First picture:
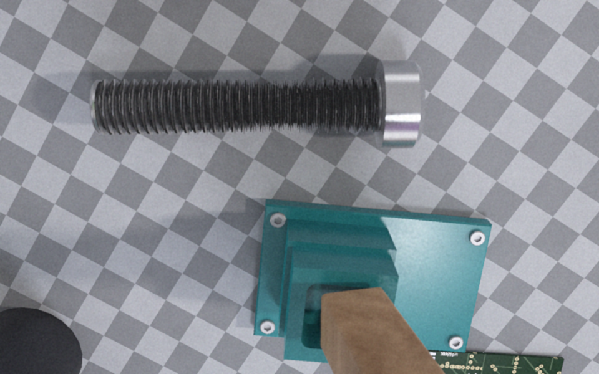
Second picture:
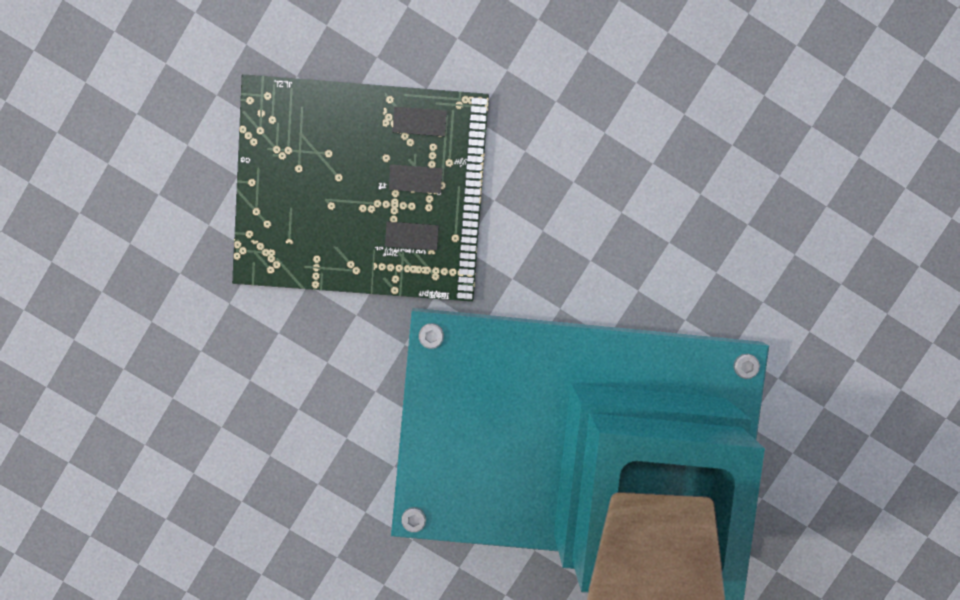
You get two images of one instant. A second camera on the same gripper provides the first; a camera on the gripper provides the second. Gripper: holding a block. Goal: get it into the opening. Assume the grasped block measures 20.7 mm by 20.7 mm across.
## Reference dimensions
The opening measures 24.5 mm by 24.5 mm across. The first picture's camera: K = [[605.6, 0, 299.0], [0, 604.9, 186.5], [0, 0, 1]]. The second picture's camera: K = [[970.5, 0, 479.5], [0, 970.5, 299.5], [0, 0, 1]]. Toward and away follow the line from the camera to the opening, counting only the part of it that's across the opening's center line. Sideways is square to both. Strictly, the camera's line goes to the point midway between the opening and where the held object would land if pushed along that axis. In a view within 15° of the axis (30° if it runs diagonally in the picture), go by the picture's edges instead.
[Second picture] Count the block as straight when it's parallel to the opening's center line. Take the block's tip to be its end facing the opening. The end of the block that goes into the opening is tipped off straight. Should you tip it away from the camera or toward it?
toward
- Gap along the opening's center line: 4.3 mm

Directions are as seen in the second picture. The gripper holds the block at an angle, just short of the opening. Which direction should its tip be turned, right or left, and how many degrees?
Left, 10 degrees

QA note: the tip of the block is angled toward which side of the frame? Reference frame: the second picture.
Right
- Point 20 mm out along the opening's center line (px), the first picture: [345, 352]

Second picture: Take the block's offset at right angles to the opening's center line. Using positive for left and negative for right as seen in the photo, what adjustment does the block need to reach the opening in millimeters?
-4.3 mm

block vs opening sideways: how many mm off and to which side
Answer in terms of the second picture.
4.3 mm, left
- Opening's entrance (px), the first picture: [340, 318]
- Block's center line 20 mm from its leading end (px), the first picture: [371, 352]
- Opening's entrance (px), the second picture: [672, 520]
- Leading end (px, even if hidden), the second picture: [661, 542]
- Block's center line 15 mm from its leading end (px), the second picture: [659, 568]
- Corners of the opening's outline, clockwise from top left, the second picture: [621, 459], [737, 470], [722, 581], [608, 570]

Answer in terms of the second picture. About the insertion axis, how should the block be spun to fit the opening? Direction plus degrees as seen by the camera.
CW 6°

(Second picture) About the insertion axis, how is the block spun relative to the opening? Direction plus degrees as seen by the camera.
CCW 6°
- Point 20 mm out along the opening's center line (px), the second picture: [694, 557]
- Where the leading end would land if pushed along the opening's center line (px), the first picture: [349, 310]
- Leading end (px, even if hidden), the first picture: [350, 316]

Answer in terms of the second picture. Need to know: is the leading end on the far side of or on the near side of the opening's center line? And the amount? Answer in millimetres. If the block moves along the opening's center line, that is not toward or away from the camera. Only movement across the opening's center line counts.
Far side, 1.2 mm
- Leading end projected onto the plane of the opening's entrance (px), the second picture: [657, 535]
